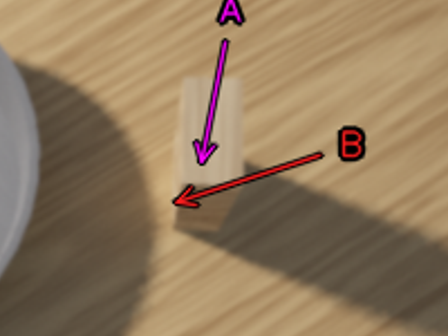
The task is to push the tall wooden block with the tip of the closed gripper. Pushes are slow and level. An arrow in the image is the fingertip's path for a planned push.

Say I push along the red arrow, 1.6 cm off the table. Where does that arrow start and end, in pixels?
From (320, 155) to (176, 202)

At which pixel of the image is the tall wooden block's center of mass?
(203, 164)

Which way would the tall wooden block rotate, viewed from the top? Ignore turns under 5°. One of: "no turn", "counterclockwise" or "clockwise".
clockwise
